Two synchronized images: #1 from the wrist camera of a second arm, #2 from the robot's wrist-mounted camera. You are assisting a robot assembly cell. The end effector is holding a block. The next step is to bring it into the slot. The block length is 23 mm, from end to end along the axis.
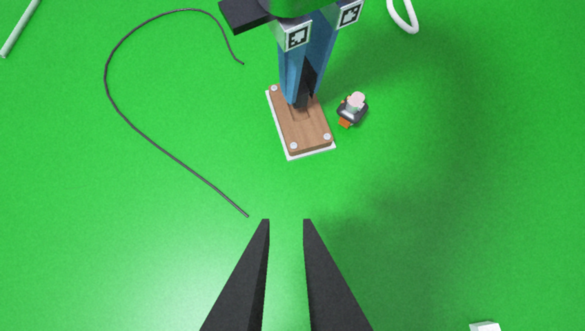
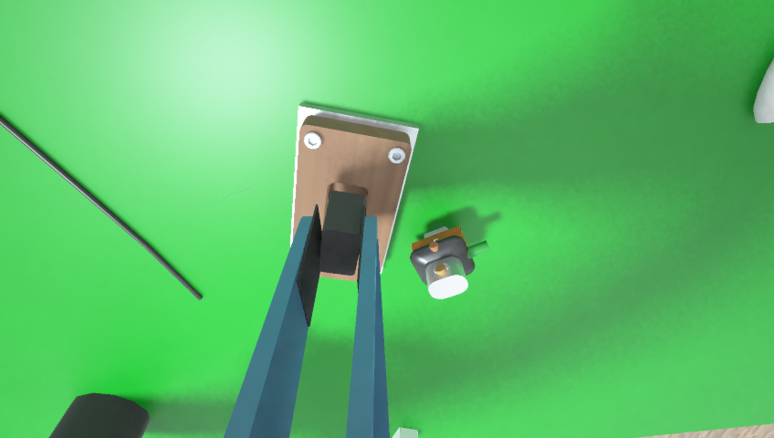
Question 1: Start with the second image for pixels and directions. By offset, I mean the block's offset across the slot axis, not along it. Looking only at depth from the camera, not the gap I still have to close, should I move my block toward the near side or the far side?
Toward the far side.
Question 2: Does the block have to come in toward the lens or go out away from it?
out
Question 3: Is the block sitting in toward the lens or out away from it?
in
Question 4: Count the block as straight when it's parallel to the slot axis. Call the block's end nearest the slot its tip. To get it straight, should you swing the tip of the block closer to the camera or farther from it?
farther
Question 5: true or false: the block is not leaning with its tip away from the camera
true
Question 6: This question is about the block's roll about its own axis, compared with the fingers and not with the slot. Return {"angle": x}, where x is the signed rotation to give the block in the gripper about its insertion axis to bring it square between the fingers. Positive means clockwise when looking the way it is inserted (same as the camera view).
{"angle": -11}
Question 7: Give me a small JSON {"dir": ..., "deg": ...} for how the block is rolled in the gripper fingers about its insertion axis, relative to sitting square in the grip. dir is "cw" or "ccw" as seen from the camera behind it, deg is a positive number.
{"dir": "cw", "deg": 11}
